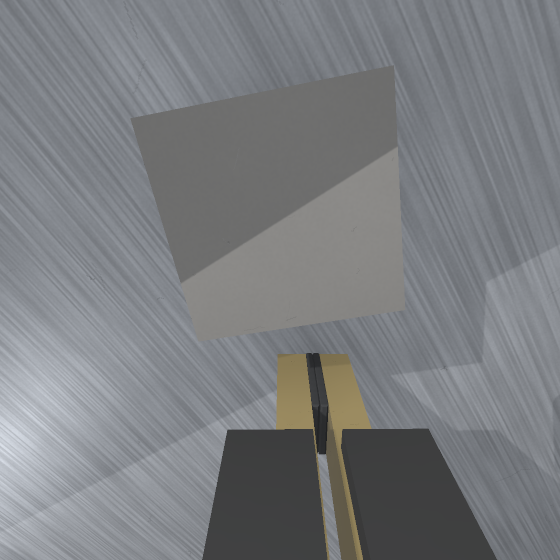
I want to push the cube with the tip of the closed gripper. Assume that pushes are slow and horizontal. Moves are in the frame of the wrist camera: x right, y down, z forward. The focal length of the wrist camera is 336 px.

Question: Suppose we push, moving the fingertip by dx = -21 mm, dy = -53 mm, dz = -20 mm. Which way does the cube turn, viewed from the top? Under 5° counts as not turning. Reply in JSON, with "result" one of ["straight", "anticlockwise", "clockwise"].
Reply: {"result": "clockwise"}

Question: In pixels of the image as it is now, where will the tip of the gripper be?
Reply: (247, 215)

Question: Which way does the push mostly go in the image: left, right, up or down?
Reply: up

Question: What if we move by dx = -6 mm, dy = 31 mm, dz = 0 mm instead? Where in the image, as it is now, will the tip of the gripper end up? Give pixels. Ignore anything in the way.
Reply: (294, 460)

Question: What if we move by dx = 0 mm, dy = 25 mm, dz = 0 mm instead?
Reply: (311, 445)

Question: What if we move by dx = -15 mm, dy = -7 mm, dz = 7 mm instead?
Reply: (270, 349)
